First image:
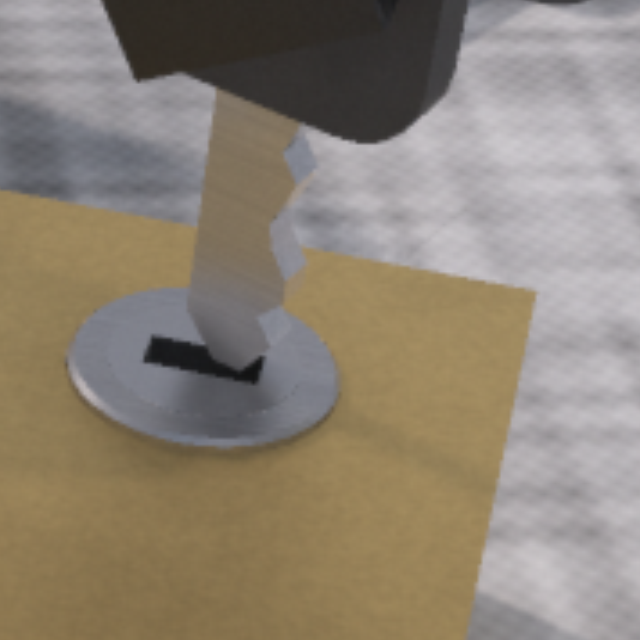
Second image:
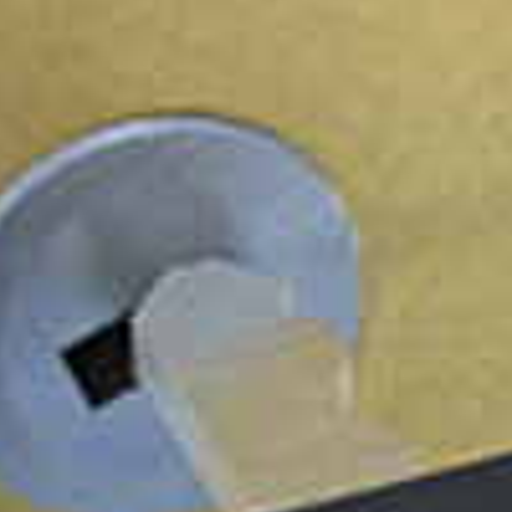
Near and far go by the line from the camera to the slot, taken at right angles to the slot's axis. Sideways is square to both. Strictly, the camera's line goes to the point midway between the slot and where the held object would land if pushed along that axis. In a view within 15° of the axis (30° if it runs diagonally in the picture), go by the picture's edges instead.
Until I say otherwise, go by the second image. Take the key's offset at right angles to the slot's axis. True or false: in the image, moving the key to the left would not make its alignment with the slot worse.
True

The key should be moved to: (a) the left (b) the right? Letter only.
a

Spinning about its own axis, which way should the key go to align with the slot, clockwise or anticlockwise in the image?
It should go anticlockwise.

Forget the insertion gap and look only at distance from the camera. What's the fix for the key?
Move it away from the camera.

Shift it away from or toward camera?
Away

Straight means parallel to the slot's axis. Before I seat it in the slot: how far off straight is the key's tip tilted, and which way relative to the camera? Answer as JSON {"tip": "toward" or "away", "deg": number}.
{"tip": "toward", "deg": 3}
